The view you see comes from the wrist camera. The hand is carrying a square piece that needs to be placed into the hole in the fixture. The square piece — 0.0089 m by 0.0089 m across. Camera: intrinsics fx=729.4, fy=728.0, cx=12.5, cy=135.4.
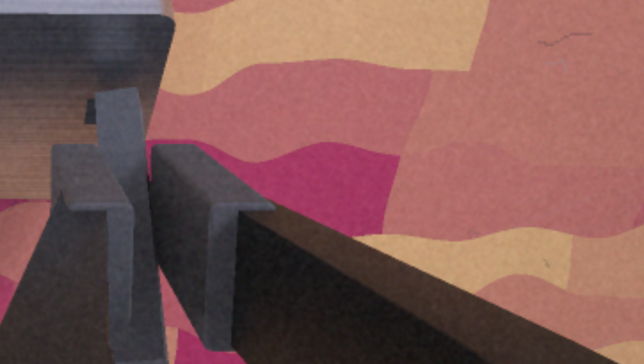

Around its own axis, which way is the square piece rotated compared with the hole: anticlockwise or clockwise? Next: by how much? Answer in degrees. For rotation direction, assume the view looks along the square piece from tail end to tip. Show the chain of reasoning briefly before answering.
Across its tip, its midline runs from [98, 105] to [139, 99]
Matched to the hole, that would run from [97, 101] to [139, 102]
So it's rolled about 15° anticlockwise
Answer: 15° anticlockwise
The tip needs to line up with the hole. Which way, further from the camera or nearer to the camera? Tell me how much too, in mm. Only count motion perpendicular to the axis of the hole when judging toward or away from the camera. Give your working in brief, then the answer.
Tip at [118, 102], hole at [108, 111]
Gap along the axis ≈ 4.0 mm
Pushed straight in, it lands at [117, 87]
Its miss has a component of 23.2 px nearer to the camera
Scale that way ≈ 2.68 px/mm
Offset = 23.2 / 2.68 = 8.7 mm
Answer: 8.7 mm further
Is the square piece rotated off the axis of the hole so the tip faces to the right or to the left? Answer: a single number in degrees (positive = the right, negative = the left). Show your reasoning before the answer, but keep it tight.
Tip at [118, 102]
50 mm back along its center line: [137, 330]
If it were straight, that would be at [140, 330]
The difference has a component of 2.0 px to the left
At about 5.78 px/mm, that's 2.0 / 5.78 = 0.3 mm
Its tail end leans asin(0.3 / 50) = 0° that way
Answer: 0
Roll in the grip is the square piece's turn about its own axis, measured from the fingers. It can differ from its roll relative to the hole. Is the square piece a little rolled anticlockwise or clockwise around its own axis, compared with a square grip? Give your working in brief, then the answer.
Across its tip, its midline runs from [98, 105] to [139, 99]
Square in the fingers, that would run from [97, 101] to [139, 102]
So it's rolled about 15° anticlockwise
Answer: Anticlockwise
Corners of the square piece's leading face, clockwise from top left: [94, 92], [137, 86], [142, 111], [101, 116]
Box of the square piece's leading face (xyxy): [94, 86, 142, 116]
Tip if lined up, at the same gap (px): [109, 126]
